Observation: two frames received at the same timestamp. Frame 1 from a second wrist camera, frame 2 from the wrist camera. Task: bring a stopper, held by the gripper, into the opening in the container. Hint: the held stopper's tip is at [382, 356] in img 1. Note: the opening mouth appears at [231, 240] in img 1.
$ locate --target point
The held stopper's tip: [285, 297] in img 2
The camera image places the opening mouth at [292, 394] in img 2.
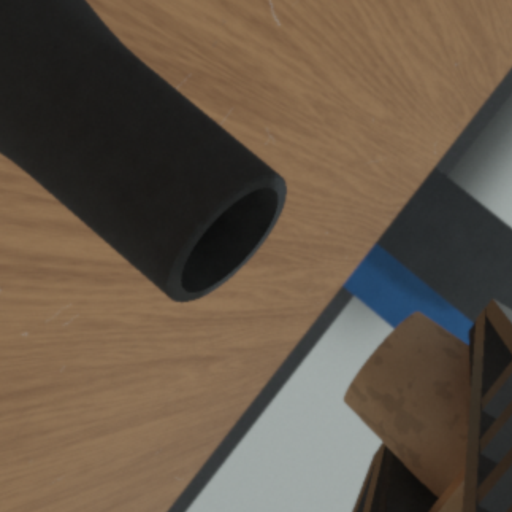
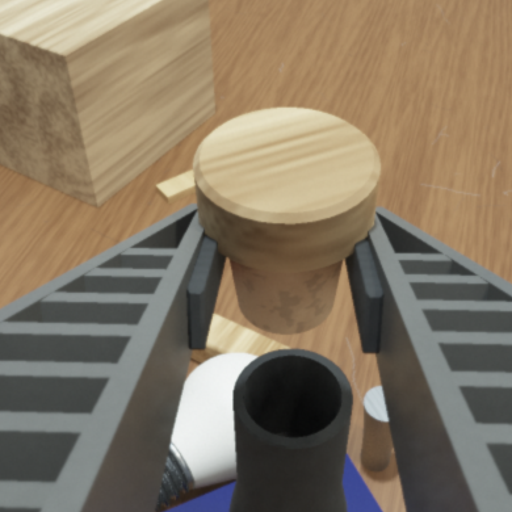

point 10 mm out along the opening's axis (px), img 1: [281, 282]
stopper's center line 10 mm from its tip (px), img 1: [436, 401]
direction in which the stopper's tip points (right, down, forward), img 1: [-0.77, -0.62, 0.16]
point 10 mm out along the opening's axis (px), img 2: [293, 363]
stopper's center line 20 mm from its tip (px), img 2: [286, 208]
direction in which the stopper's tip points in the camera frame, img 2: [0.01, 0.72, 0.70]
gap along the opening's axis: 28.8 mm
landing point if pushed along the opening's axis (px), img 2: [283, 396]
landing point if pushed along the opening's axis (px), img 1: [235, 232]

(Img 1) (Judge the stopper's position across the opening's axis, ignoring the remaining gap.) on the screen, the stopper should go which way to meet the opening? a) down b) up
a

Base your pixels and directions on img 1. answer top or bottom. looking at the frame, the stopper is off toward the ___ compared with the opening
top

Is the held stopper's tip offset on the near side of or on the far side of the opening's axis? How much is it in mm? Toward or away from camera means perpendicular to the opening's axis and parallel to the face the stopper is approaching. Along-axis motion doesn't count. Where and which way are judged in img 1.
1.2 mm to the near side

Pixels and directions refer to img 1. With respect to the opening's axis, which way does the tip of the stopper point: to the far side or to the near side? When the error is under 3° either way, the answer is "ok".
ok
